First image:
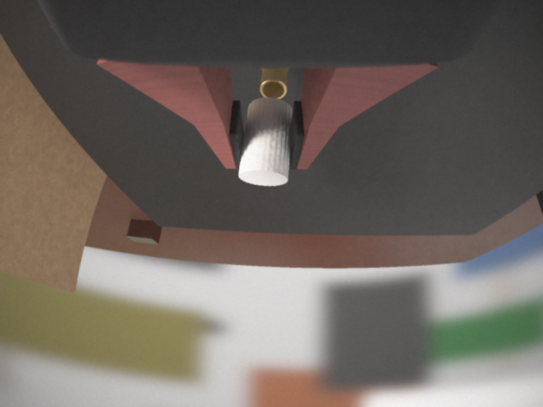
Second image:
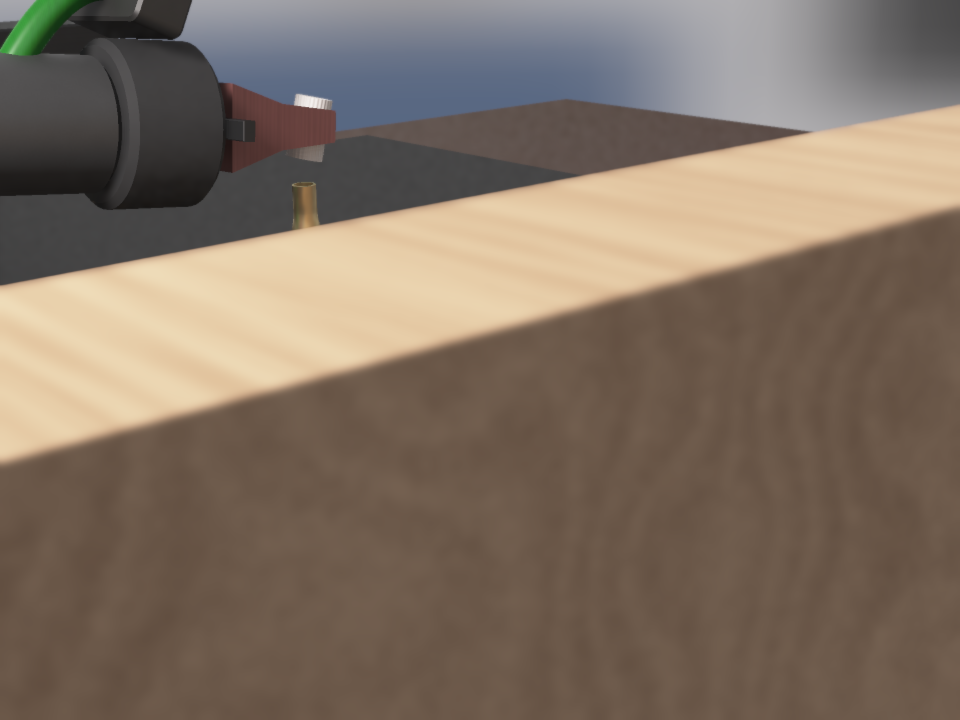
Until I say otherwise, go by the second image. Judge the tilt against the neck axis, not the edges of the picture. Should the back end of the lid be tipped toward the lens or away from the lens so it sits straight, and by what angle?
Toward the lens, 5.8°
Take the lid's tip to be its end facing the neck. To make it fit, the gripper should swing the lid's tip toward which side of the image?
Right
